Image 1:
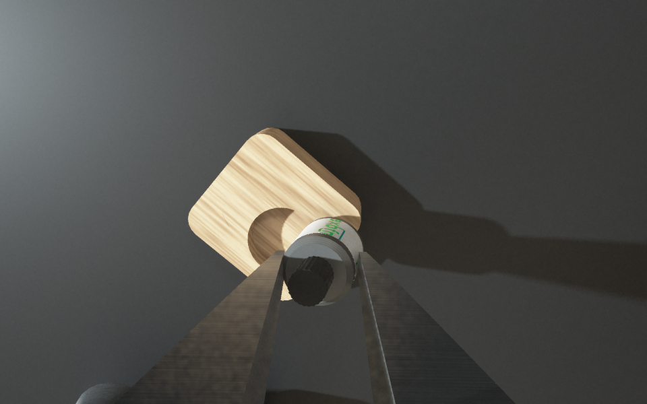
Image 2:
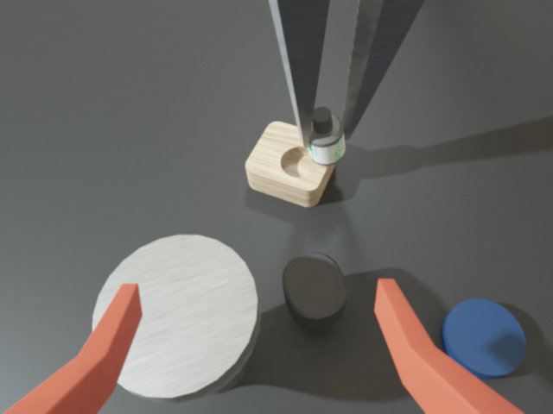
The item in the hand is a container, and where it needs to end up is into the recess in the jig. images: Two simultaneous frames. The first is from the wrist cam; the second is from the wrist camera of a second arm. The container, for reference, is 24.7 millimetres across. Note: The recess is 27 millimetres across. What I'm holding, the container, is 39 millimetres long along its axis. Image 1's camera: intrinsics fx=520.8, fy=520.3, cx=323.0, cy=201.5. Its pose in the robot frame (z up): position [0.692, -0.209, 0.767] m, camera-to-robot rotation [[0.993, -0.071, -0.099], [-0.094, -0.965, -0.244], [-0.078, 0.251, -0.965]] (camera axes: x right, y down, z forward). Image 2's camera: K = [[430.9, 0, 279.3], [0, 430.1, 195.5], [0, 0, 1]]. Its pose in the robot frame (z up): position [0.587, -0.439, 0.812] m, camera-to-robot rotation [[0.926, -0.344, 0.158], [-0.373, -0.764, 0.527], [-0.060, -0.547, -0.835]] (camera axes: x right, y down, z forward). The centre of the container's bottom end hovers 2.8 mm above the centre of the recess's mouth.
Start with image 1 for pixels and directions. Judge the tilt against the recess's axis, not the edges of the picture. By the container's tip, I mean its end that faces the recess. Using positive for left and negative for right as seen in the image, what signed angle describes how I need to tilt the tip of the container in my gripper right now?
8°

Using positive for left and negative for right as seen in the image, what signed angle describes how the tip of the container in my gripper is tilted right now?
-8°

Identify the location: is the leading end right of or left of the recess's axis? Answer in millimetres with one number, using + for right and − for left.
18.9

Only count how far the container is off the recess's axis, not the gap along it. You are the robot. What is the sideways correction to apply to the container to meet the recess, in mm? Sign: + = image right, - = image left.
-18.9 mm

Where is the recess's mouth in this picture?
(281, 241)

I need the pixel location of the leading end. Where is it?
(332, 246)

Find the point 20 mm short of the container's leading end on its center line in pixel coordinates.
(320, 265)

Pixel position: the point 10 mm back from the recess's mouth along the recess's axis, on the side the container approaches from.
(277, 250)

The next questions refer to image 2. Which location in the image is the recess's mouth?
(299, 161)

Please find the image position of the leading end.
(327, 152)

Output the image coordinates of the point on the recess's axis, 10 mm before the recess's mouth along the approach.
(299, 152)

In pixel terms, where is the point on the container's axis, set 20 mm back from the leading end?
(324, 134)

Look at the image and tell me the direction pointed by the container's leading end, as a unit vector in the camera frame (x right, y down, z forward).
[0.19, 0.51, 0.84]

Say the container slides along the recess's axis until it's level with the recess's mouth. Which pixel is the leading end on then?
(327, 155)

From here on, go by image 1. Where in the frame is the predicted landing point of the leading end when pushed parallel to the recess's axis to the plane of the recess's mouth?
(332, 244)

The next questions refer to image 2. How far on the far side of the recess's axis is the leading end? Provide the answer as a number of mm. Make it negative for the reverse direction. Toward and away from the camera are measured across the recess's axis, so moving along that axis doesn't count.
5.8

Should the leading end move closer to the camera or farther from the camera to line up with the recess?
Closer
